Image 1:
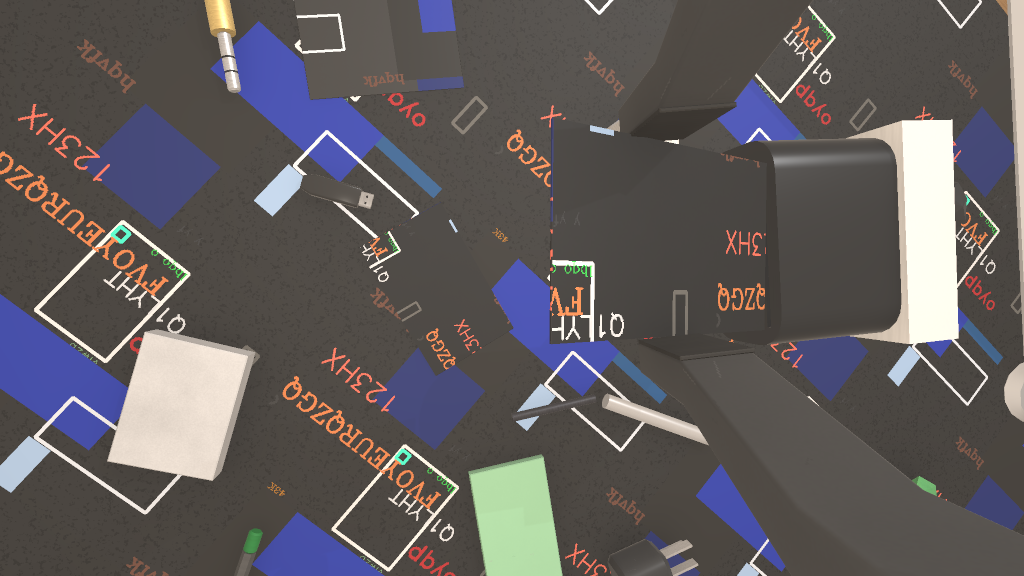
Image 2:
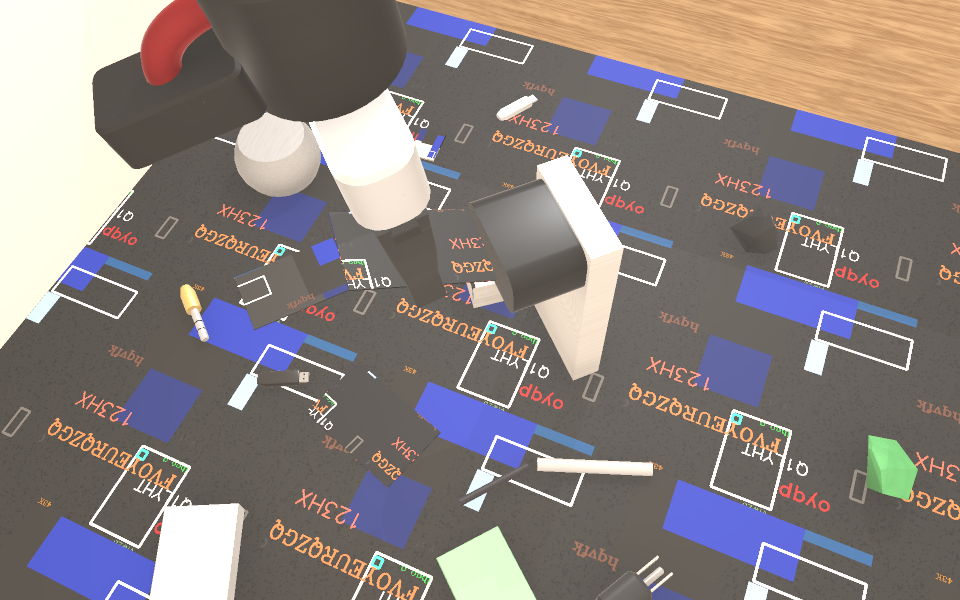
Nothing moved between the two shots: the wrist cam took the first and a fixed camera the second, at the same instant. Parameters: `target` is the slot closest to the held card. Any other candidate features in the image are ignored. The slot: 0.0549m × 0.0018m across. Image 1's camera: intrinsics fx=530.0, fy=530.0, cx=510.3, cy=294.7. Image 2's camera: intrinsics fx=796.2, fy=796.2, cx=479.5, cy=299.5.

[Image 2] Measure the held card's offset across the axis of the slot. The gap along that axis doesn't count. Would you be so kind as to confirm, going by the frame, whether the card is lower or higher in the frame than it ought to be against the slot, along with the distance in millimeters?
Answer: Higher, 3 mm
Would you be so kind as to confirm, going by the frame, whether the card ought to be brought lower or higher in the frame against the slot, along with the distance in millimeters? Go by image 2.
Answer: Lower, 3 mm
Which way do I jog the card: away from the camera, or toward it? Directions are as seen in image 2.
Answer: away
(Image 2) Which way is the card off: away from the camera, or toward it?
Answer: toward
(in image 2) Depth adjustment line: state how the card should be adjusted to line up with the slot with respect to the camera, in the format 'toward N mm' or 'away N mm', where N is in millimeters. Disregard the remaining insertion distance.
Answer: away 5 mm
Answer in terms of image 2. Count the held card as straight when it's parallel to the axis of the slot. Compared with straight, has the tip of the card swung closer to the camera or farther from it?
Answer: farther
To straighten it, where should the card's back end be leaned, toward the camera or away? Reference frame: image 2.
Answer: It should be leaned away from the camera.
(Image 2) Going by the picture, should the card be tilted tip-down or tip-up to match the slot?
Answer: tip-up
